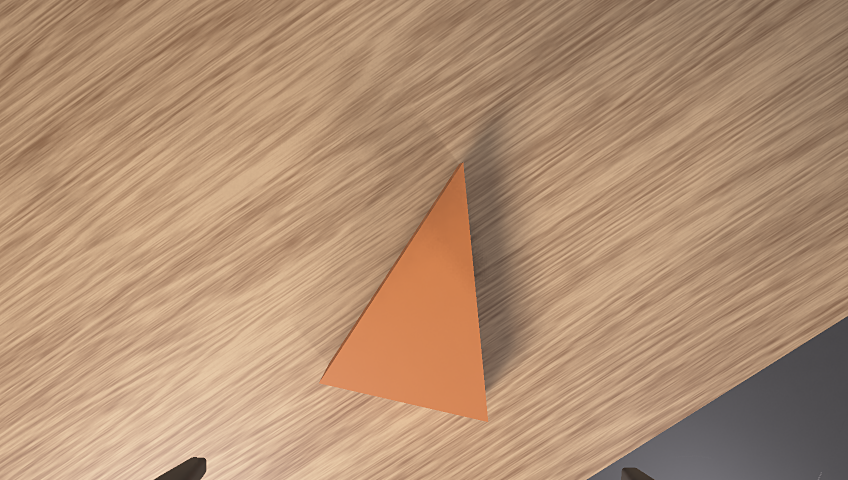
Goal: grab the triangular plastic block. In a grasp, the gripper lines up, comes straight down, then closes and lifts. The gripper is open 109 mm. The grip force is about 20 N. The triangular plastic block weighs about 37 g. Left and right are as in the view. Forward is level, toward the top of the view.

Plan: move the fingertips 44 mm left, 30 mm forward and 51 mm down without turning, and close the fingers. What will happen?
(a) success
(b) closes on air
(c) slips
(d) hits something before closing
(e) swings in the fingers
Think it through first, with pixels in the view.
Open fingertips: (134, 307) and (446, 315)
Their height above the table: 2 mm
Way in: a finger hits the triangular plastic block at (450, 333).
Answer: d

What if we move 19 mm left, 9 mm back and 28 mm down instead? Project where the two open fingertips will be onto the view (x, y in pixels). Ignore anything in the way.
(183, 448) and (529, 456)
